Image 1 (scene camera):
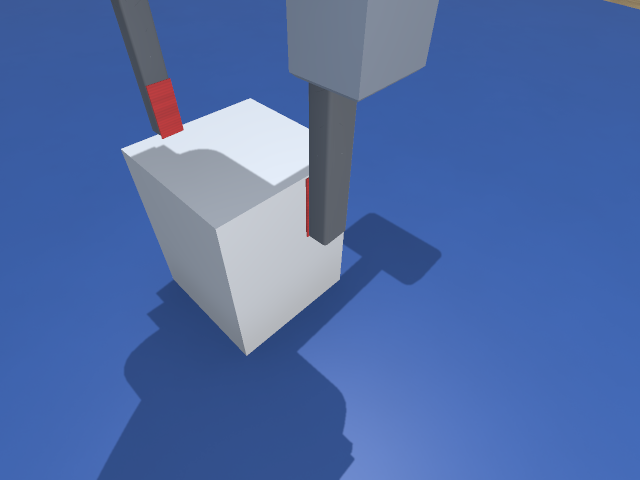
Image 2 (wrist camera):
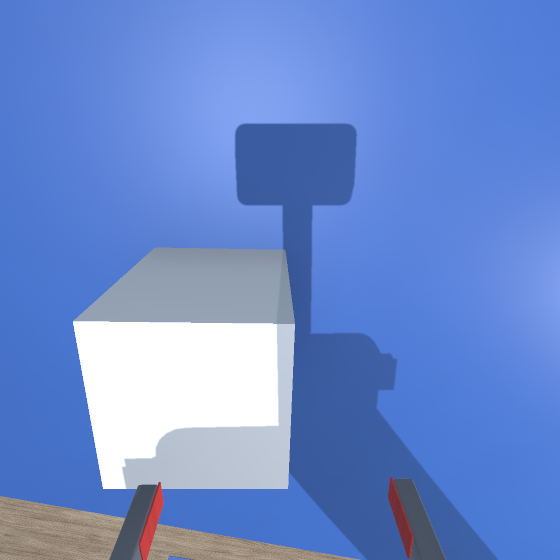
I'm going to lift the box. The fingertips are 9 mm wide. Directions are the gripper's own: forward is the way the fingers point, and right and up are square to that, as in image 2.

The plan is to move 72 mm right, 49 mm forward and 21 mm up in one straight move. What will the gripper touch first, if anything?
The box

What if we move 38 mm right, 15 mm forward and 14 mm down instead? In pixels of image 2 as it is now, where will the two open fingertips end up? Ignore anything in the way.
[276, 483] and [471, 478]

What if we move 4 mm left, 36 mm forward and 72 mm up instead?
[154, 255] and [365, 252]

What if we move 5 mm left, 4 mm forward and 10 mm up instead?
[146, 459] and [372, 454]

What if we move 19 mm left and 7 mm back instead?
[93, 514] and [335, 508]
